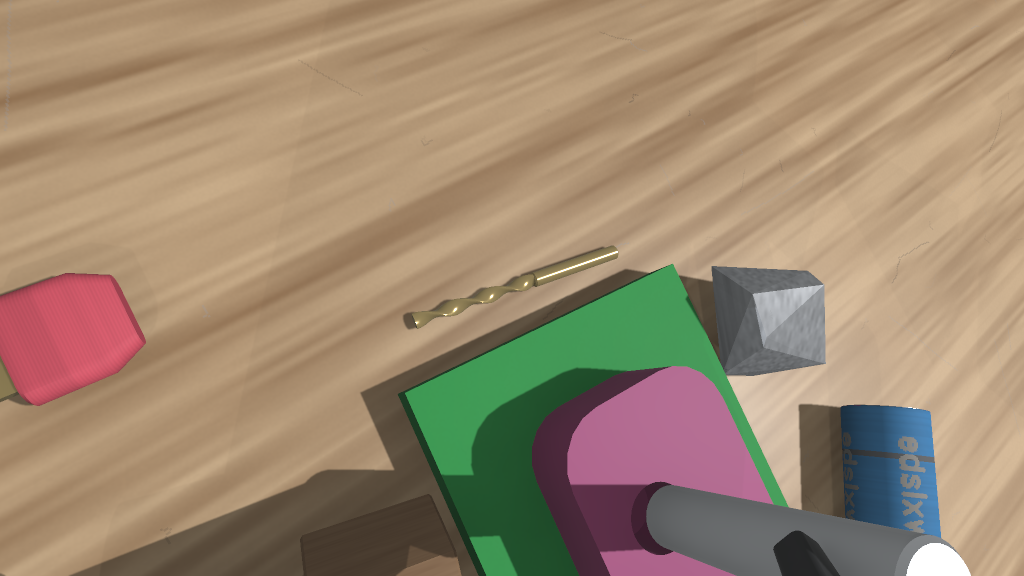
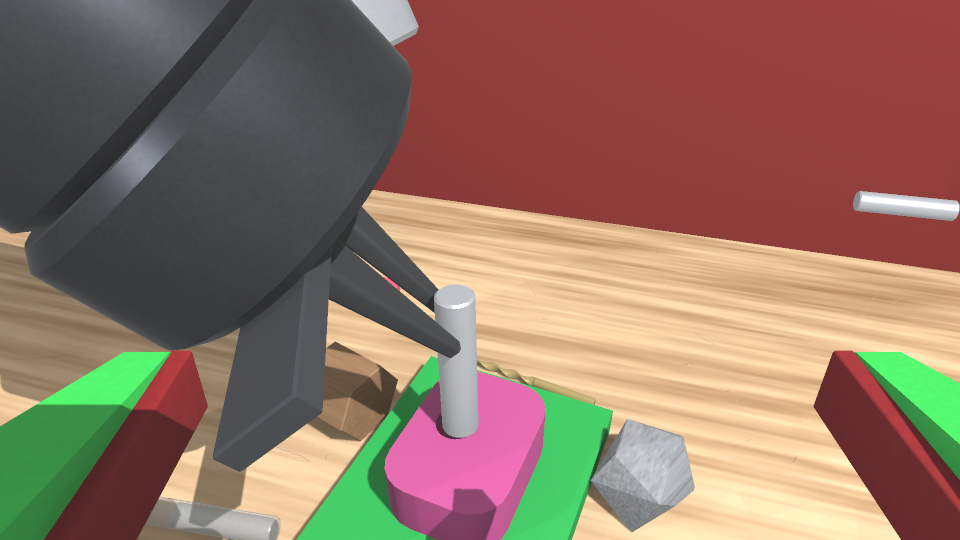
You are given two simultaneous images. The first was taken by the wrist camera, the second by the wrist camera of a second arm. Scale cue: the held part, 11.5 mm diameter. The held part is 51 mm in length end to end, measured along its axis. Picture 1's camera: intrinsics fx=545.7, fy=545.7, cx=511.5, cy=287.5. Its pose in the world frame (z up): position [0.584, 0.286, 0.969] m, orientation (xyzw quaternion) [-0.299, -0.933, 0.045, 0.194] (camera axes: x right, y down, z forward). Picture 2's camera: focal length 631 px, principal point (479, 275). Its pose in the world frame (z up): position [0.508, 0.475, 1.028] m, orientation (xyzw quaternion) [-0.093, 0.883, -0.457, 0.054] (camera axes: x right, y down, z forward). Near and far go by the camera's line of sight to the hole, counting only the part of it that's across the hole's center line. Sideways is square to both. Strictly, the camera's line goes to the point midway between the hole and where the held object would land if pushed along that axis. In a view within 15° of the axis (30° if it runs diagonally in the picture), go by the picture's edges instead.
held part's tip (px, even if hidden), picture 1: (670, 516)
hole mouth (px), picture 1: (660, 517)
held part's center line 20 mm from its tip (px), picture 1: (742, 537)
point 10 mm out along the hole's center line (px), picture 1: (694, 528)
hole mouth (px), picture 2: (456, 423)
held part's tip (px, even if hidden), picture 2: (460, 425)
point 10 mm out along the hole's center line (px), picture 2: (455, 401)
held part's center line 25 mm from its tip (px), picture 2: (457, 365)
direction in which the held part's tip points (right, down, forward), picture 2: [0.02, 0.84, 0.54]
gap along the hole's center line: 0 mm
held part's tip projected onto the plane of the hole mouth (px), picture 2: (460, 426)
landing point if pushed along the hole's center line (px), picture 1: (669, 515)
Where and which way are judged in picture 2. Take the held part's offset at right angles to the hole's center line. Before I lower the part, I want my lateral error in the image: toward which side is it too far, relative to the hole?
The right.
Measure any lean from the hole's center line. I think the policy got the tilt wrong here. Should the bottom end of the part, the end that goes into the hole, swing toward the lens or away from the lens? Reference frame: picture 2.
away
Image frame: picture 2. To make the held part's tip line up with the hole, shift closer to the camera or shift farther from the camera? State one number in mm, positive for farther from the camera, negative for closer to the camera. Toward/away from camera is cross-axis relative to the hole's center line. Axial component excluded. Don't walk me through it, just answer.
1
